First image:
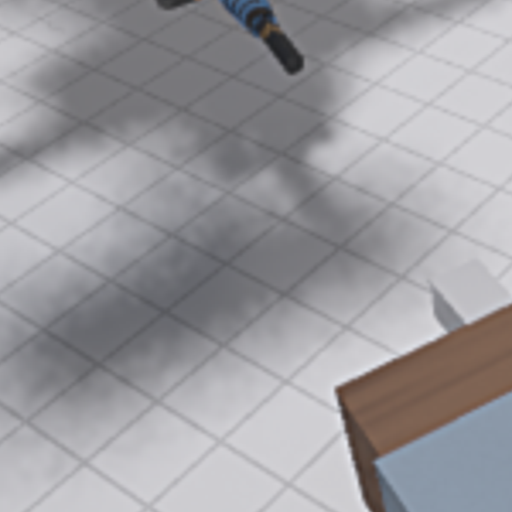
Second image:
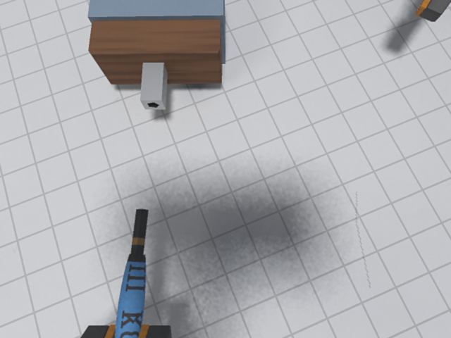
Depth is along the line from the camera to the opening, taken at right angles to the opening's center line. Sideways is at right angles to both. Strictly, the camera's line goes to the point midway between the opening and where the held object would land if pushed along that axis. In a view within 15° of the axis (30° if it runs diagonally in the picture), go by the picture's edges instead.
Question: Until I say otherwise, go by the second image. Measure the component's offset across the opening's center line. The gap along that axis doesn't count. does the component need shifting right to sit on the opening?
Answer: yes
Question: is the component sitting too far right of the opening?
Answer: no
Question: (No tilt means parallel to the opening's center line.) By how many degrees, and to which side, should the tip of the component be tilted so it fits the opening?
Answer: 2.9° to the left
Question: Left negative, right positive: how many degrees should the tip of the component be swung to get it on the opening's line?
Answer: -2.9°
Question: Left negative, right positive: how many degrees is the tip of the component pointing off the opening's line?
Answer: 2.9°
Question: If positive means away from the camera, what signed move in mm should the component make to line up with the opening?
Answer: +16 mm
